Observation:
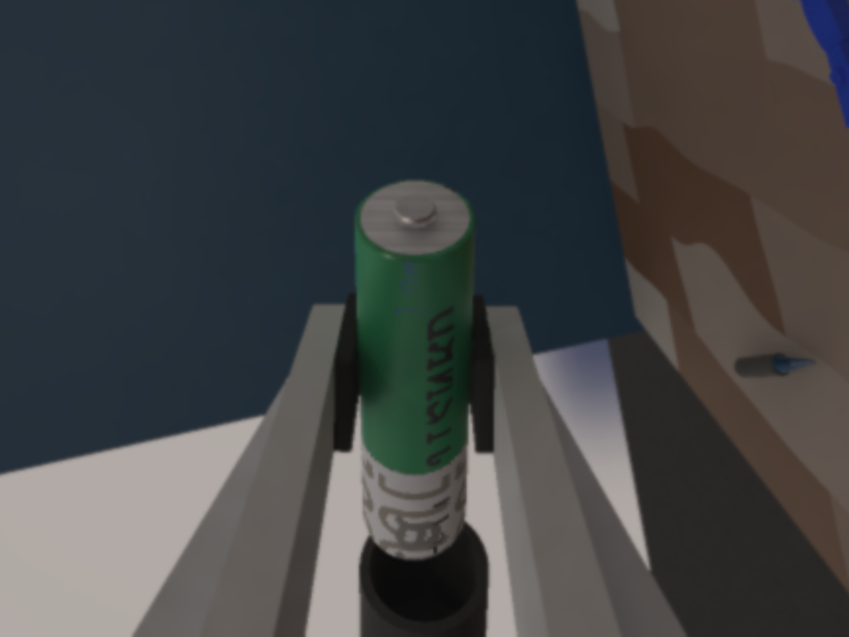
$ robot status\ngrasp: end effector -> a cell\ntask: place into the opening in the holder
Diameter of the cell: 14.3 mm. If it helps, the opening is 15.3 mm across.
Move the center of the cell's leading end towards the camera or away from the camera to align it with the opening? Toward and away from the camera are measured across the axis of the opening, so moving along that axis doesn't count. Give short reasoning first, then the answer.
Tip at (414, 508), opening at (424, 565)
Gap along the axis ≈ 8.4 mm
Pushed straight in, it lands at (413, 554)
Its miss has a component of 10.0 px away from the camera
Scale that way ≈ 6.92 px/mm
Offset = 10.0 / 6.92 = 1.4 mm
=> towards
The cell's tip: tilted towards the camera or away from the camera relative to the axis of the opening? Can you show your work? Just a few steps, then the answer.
If it were straight, the cell would be seen about 40° from end-on
It's seen about 35° from end-on
Its rear end leans 40 - 35 = 5° towards the camera, so its tip points away from the camera
=> away
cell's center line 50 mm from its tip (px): (414, 215)
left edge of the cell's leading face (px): (363, 507)
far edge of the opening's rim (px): (424, 514)
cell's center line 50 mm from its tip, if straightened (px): (419, 191)
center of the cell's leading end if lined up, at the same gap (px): (425, 518)
